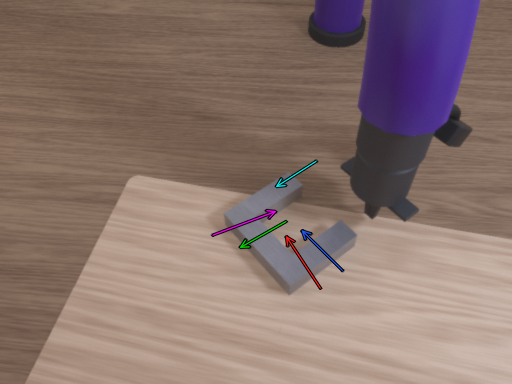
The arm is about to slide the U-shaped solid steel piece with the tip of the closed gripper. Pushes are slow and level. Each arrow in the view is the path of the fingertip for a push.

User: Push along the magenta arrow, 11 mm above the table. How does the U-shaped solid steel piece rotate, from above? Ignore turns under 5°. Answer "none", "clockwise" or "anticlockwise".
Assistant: clockwise
